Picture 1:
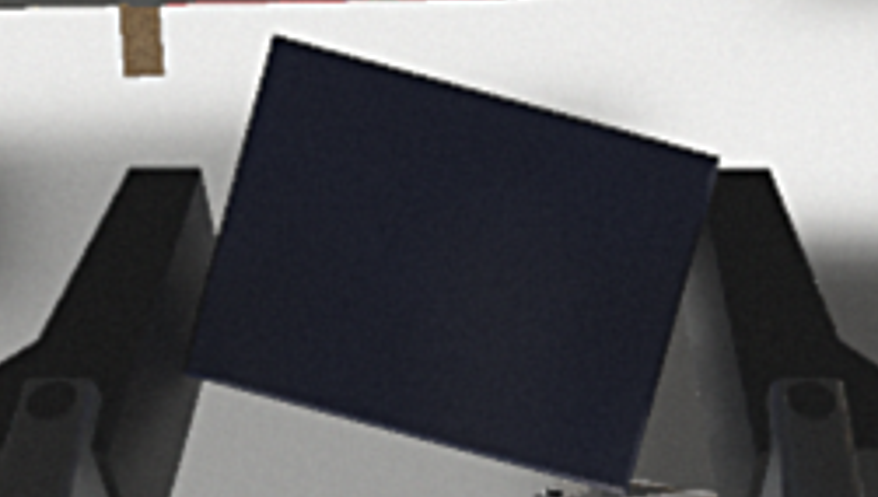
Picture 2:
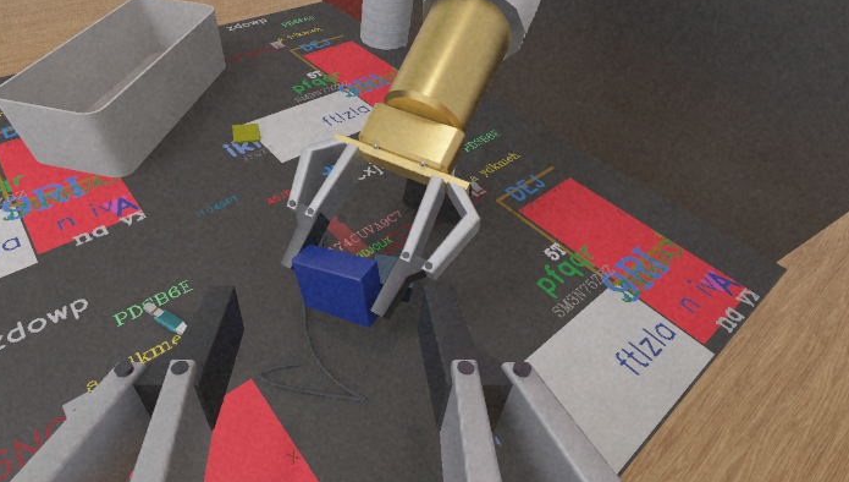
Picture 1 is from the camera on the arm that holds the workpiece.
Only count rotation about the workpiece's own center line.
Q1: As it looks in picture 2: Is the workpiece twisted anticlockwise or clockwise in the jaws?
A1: anticlockwise
